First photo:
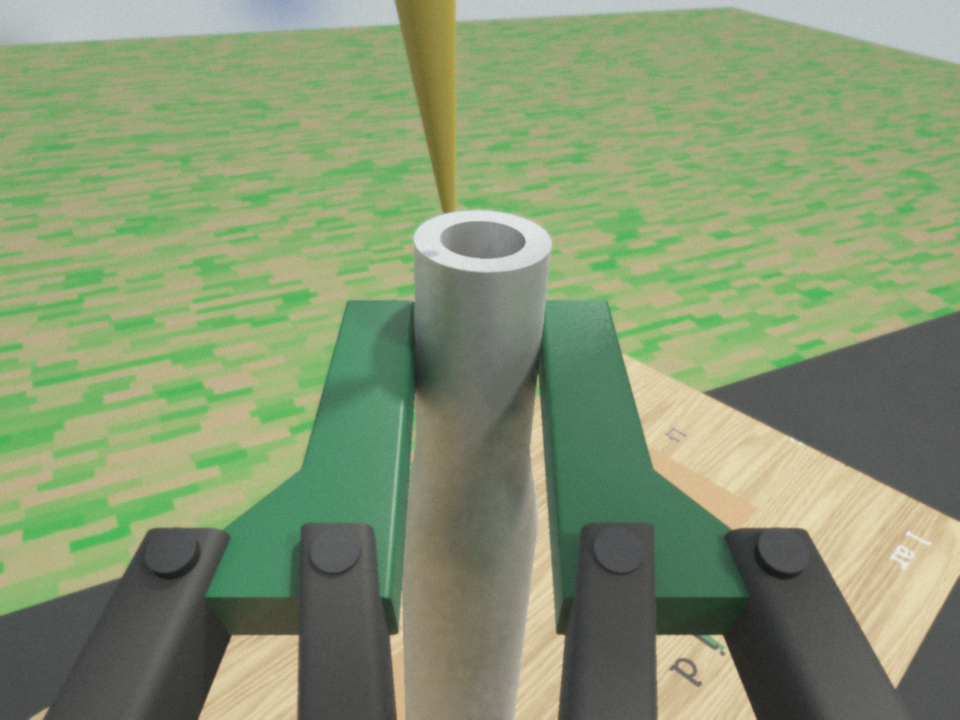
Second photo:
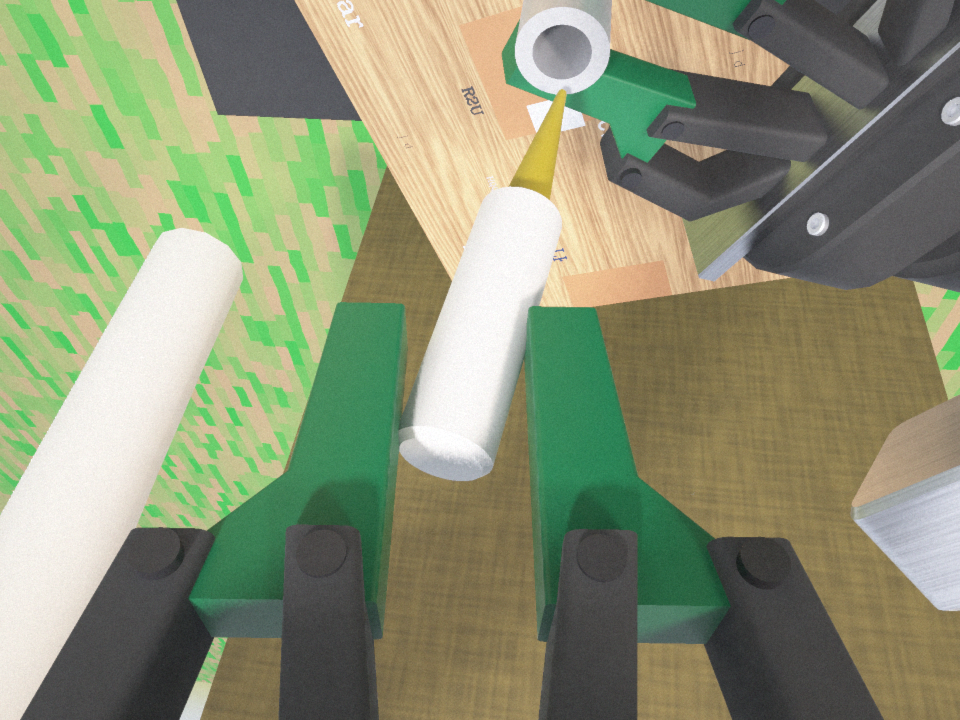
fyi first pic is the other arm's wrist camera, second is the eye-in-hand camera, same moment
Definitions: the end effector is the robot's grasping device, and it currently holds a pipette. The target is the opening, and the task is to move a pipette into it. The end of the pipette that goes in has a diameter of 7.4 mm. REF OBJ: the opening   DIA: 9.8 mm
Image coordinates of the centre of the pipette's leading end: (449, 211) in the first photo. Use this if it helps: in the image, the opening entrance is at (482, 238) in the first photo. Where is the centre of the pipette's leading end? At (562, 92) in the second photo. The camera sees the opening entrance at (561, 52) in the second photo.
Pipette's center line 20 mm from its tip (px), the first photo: (426, 9)
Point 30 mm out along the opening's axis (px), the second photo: (549, 168)
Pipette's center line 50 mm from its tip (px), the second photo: (483, 330)
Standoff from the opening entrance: 4.4 mm
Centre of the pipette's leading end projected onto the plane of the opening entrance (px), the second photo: (563, 78)
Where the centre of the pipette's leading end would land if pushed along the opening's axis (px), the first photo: (448, 247)
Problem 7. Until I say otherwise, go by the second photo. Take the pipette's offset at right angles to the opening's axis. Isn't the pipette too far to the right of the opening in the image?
Yes
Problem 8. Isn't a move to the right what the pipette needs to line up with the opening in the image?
No
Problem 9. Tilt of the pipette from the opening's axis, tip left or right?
Right
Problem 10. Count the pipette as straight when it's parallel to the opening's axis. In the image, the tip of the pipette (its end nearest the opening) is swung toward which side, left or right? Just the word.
right
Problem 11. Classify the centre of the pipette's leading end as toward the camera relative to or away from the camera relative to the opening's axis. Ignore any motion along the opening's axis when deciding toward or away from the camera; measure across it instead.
Away
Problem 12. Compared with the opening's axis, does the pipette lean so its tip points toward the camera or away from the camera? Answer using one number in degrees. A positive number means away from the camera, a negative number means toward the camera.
-5
